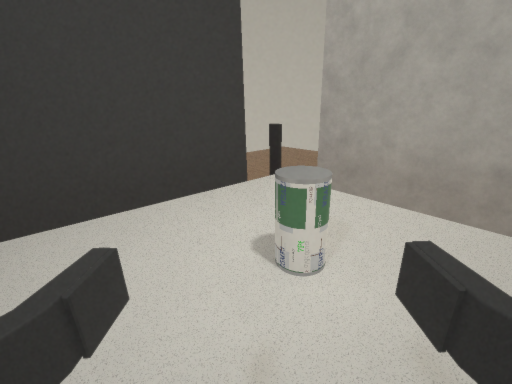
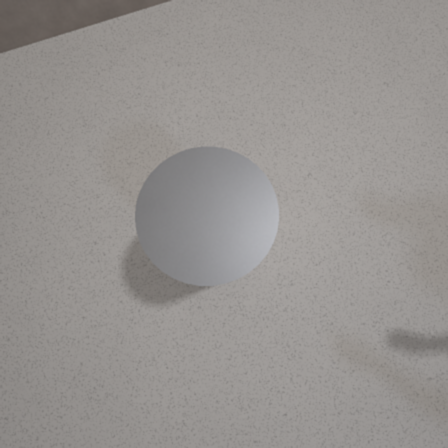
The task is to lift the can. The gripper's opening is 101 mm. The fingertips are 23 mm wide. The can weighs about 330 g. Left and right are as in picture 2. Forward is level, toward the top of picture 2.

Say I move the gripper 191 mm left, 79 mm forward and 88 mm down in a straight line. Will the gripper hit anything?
Yes
